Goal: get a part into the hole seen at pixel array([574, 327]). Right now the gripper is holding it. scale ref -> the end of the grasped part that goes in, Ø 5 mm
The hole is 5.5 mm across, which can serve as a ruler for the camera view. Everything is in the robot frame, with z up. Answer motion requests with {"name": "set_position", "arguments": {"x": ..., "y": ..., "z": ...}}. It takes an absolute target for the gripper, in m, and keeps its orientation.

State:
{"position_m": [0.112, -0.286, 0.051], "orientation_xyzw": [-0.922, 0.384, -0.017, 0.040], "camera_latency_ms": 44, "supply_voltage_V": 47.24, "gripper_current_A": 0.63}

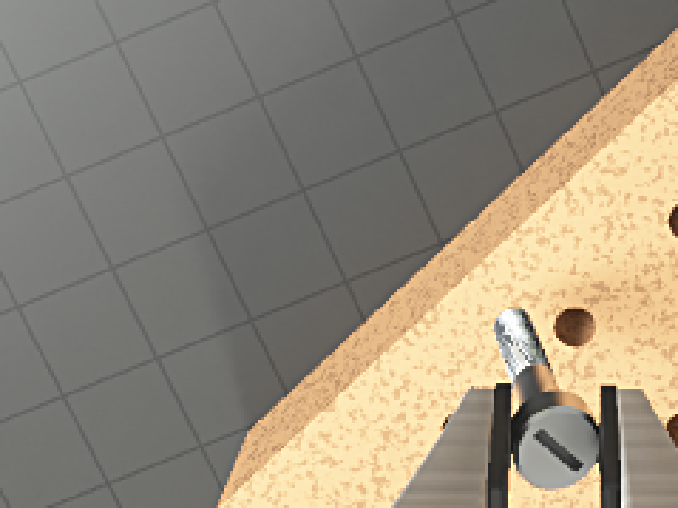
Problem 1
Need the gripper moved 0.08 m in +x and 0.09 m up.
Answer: {"name": "set_position", "arguments": {"x": 0.192, "y": -0.286, "z": 0.141}}

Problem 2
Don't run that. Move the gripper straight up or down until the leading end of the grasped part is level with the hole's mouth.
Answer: {"name": "set_position", "arguments": {"x": 0.112, "y": -0.286, "z": 0.044}}
